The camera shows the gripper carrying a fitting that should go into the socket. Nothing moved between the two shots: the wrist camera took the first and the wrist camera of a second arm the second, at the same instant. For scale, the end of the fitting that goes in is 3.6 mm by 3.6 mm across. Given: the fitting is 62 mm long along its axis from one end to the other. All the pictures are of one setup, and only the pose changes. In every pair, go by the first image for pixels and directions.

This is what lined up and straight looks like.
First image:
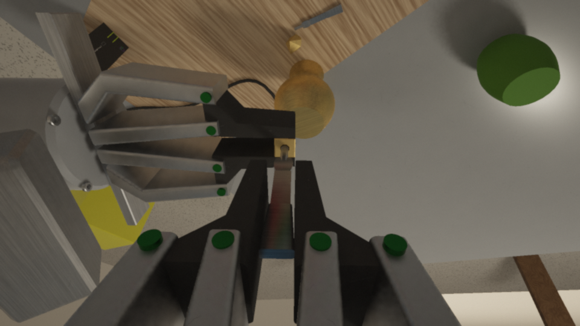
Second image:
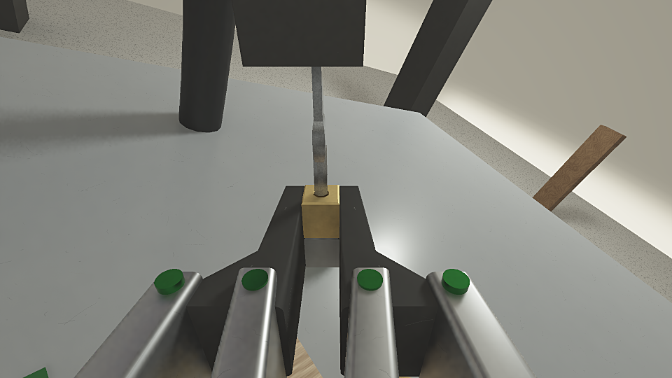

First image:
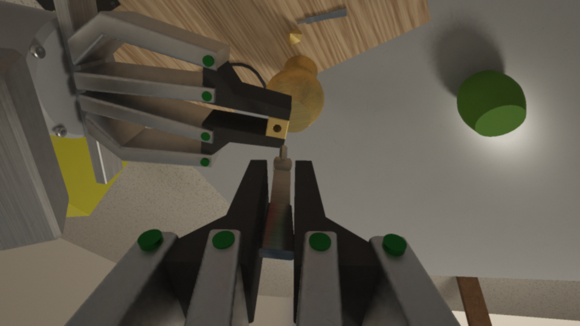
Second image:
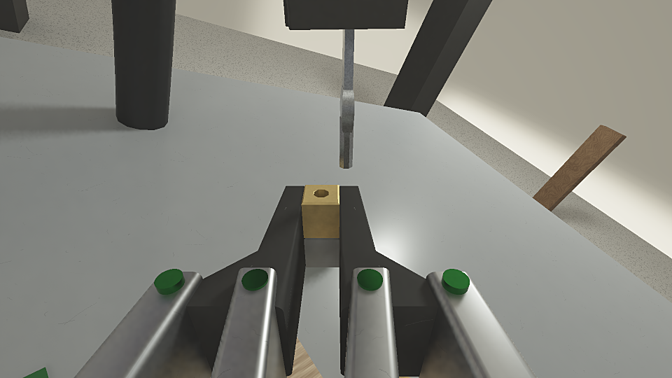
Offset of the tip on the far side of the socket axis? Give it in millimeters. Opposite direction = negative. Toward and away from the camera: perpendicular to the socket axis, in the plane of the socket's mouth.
7.1
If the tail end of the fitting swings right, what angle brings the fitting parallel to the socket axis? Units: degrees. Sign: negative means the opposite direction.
-1
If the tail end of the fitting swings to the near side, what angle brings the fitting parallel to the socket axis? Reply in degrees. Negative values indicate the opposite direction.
0

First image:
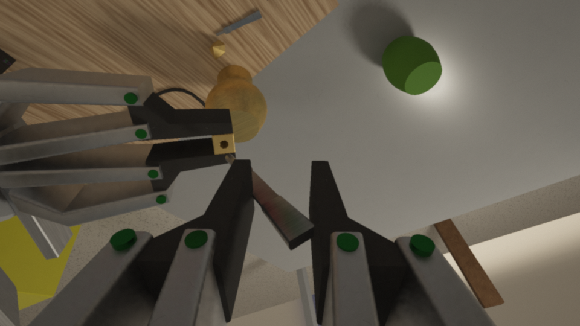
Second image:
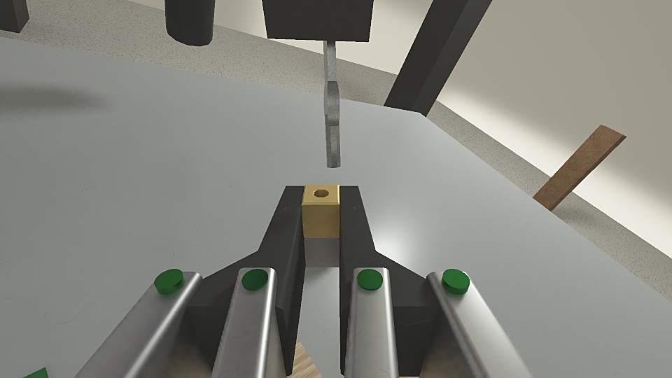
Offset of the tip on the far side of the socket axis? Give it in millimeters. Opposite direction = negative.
3.4
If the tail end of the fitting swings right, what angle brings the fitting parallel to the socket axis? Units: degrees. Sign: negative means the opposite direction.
-17
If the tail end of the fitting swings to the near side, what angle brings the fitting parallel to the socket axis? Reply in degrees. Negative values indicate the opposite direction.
-3
